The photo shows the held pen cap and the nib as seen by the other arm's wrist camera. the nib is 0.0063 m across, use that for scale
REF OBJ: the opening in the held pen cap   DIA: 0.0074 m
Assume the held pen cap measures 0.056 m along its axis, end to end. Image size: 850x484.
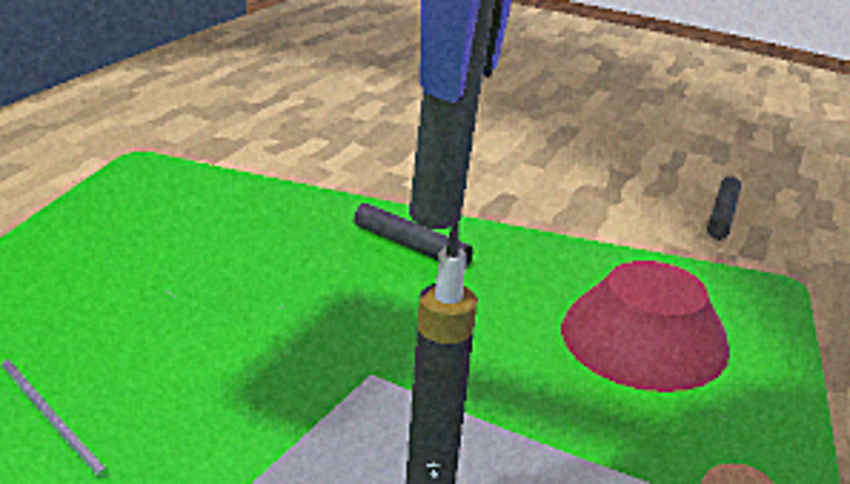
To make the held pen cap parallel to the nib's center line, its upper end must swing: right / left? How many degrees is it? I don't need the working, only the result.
2° left
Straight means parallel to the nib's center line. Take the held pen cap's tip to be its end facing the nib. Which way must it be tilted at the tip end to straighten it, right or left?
right
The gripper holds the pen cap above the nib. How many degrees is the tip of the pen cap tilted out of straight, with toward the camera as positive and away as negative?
-8°
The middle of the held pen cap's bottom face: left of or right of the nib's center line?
Left
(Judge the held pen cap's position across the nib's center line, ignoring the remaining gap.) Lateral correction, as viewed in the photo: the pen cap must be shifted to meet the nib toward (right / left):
Right
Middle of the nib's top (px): [455, 224]
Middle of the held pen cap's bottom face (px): [435, 214]
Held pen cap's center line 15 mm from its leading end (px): [442, 155]
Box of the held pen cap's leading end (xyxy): [409, 199, 461, 230]
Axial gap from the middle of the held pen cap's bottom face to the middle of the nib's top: 0.9 mm
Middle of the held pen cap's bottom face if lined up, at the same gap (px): [456, 220]
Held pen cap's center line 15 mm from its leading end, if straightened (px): [440, 151]
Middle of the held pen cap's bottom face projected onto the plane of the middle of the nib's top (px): [434, 218]
